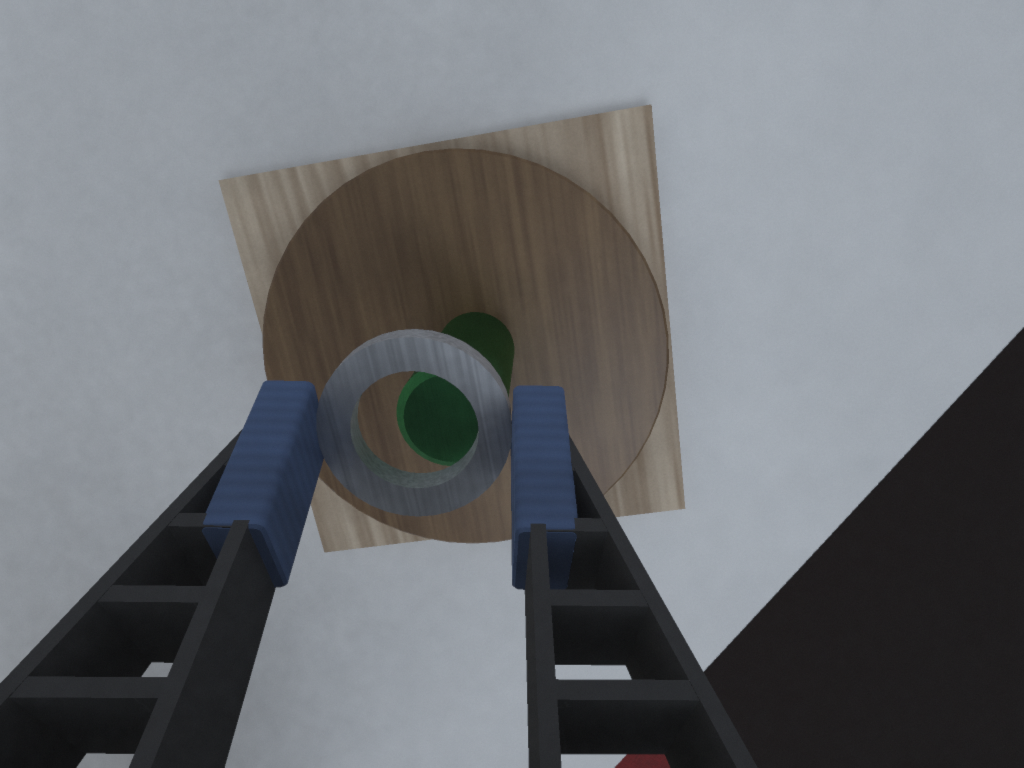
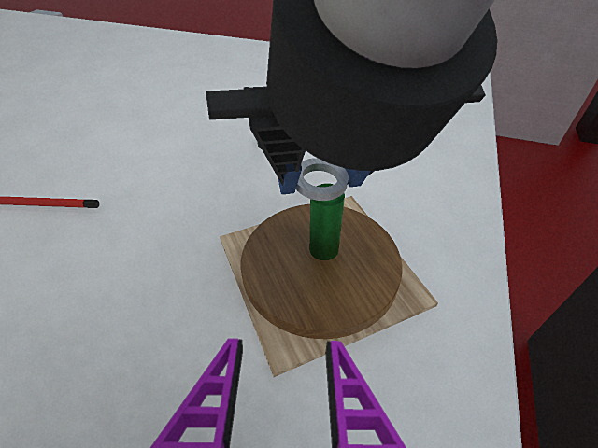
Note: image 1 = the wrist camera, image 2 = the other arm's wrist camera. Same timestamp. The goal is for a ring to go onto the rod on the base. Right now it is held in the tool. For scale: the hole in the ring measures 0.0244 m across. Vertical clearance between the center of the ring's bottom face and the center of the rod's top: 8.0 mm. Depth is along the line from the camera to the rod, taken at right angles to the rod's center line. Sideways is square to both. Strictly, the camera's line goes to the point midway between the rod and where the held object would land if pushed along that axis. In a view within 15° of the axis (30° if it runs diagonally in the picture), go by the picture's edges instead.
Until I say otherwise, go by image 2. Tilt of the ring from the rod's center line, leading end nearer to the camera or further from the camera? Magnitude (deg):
further, 1°
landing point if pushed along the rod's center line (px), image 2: [319, 191]
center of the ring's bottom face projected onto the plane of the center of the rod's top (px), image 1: [425, 405]
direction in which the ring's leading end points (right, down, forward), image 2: [-0.06, 0.67, 0.74]
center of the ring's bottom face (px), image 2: [319, 182]

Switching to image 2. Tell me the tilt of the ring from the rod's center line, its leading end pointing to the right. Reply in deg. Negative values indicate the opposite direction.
-4
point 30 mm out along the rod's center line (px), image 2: [330, 156]
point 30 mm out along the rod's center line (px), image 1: [425, 482]

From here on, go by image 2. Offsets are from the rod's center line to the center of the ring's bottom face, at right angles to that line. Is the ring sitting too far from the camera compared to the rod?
Yes

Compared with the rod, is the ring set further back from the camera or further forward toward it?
Further back
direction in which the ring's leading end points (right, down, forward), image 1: [-0.02, -0.33, 0.94]

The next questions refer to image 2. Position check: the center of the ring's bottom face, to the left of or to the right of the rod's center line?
left
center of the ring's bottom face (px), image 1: [418, 418]
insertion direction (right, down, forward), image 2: [0.00, 0.69, 0.72]
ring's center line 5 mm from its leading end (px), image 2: [320, 176]
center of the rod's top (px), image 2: [327, 192]

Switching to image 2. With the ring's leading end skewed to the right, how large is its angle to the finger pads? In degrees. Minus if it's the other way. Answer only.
0
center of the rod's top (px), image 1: [449, 419]

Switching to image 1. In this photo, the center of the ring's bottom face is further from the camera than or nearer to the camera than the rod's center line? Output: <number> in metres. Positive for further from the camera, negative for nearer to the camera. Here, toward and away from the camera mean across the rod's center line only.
-0.001

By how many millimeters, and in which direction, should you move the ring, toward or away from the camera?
1 mm away from the camera

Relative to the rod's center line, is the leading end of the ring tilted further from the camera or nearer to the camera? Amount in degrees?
nearer, 1°

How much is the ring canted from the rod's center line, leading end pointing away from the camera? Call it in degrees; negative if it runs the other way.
-1
